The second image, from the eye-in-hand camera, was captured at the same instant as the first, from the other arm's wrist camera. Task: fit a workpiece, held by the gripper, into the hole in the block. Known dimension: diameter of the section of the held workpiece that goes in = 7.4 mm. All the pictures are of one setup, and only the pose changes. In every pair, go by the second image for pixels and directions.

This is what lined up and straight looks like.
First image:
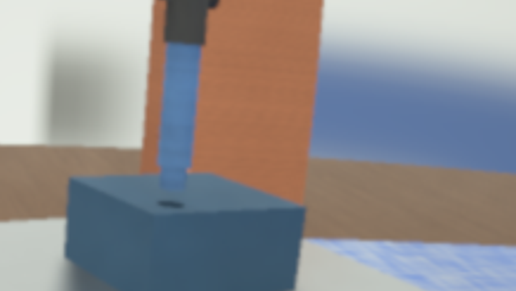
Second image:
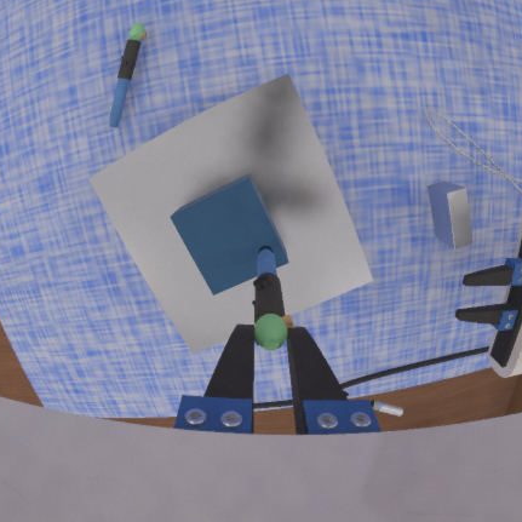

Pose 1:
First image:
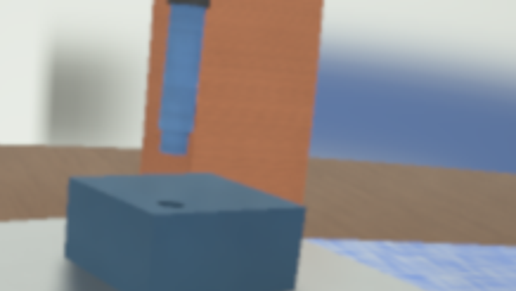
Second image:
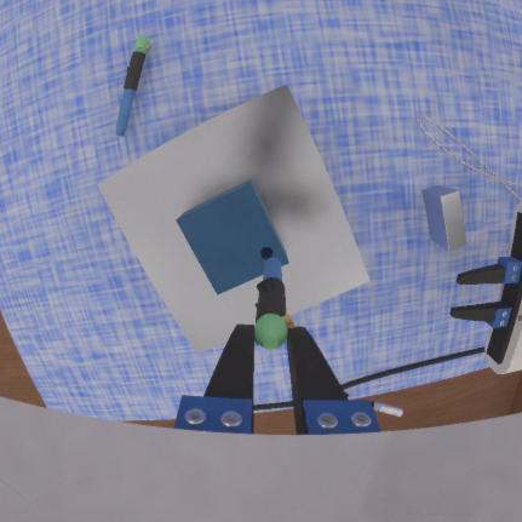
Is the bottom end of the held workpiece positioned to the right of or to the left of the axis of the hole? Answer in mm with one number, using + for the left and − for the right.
-3
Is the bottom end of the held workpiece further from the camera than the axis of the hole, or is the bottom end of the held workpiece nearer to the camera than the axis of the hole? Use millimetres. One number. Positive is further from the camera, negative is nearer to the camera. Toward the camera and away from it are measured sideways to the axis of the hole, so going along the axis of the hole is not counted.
1
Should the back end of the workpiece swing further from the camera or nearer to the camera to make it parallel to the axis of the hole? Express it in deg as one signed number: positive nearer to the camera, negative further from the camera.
-2
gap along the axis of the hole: 15 mm

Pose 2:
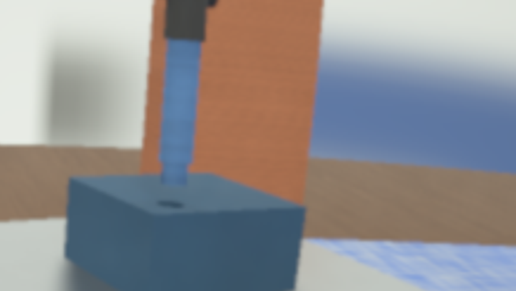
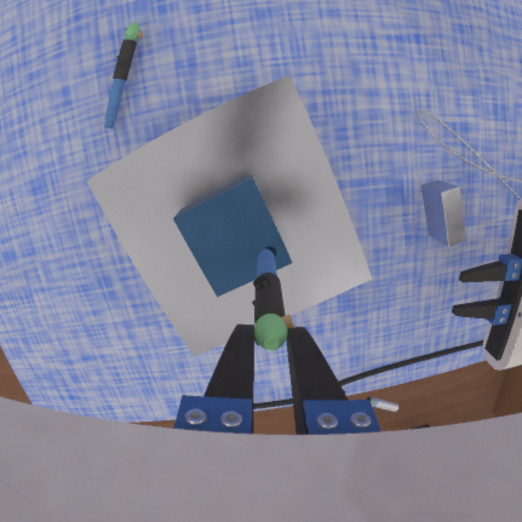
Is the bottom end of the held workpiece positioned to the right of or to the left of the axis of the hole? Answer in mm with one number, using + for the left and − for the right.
2
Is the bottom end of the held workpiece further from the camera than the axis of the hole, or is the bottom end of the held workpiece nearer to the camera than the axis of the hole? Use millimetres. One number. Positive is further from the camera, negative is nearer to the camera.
-1
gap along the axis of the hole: 5 mm

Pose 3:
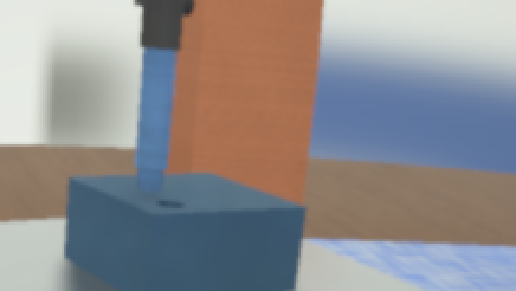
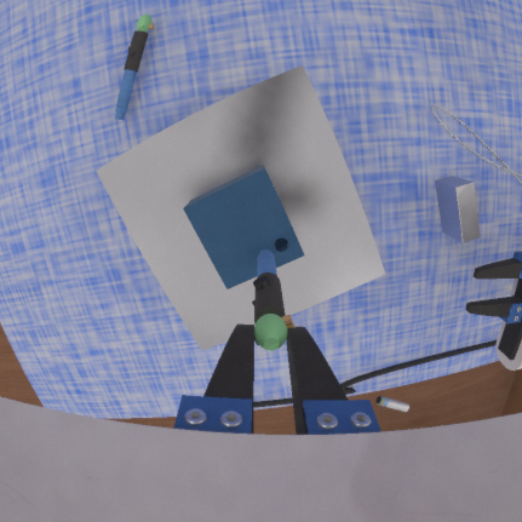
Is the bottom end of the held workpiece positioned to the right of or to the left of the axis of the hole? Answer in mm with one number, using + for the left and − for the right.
10
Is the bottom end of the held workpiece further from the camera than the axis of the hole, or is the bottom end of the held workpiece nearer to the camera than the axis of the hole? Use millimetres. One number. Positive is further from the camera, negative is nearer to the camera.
3
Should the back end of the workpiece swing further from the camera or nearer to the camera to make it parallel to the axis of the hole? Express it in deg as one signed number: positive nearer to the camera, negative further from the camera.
0
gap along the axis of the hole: 2 mm

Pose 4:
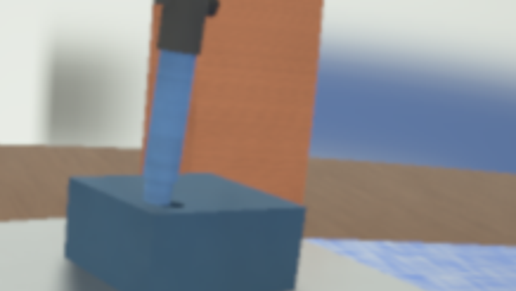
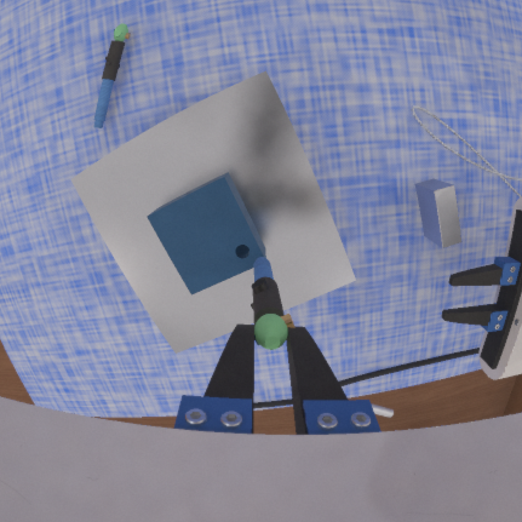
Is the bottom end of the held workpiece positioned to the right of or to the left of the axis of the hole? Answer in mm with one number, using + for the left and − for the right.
-11
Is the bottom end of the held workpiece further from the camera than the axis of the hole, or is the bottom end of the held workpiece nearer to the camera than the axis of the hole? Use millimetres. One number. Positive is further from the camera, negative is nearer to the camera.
5
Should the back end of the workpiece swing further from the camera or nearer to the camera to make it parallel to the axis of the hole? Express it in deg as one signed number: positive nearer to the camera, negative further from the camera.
-3
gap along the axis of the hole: 3 mm
